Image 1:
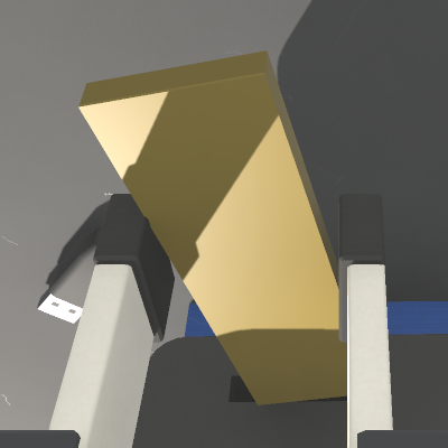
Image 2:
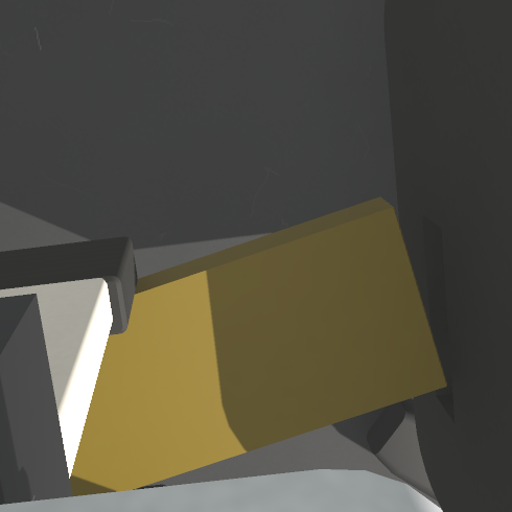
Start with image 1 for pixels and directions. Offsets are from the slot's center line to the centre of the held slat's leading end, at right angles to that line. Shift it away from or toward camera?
Away
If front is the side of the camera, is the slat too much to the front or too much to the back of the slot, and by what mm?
Too much to the front, 3.2 mm.
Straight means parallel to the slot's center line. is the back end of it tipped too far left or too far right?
left
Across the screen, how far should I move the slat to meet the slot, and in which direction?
5.4 mm to the left
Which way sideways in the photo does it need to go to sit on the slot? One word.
left
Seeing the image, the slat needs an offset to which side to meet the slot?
The left
